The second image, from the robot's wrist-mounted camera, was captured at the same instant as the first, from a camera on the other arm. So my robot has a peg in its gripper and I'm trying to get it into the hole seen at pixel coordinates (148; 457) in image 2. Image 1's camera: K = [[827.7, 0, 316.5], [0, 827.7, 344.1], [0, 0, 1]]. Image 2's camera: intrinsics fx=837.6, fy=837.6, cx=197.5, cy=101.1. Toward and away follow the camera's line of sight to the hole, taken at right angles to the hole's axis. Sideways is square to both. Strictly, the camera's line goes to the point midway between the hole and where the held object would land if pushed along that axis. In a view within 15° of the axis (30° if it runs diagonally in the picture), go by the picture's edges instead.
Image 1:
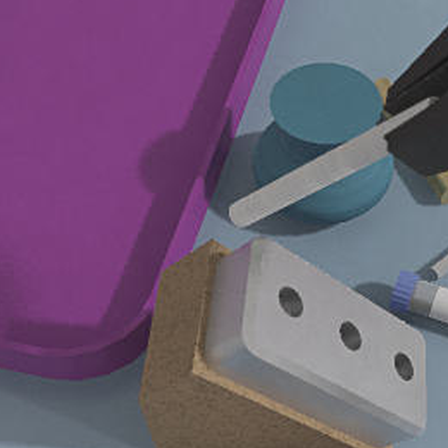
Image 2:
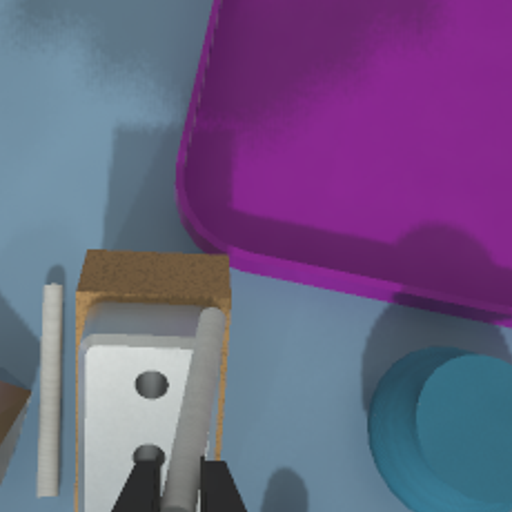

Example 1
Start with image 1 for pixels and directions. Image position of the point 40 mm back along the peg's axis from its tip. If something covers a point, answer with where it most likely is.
(363, 150)

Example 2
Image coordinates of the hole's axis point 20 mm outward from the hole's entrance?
(410, 308)

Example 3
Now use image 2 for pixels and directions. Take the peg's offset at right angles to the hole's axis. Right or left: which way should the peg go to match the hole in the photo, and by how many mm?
Left, 14 mm

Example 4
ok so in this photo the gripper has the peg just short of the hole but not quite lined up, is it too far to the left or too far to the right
too far to the right

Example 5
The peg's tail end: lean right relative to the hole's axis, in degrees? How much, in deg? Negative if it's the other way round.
-7

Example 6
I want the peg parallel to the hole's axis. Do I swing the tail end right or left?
Right

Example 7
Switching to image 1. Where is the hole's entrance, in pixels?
(350, 336)

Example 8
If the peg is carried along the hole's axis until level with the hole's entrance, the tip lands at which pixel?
(233, 219)

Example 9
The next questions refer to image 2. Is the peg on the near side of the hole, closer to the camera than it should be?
Yes

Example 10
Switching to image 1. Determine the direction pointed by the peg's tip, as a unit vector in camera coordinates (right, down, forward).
[-0.69, 0.22, 0.69]

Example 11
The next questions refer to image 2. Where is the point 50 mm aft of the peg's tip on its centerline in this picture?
(183, 479)

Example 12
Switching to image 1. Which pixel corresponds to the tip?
(239, 215)

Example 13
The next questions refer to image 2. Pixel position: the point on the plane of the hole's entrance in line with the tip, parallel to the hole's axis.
(212, 313)

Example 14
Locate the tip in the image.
(212, 319)

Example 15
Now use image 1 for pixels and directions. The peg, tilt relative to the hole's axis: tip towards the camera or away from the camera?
Away
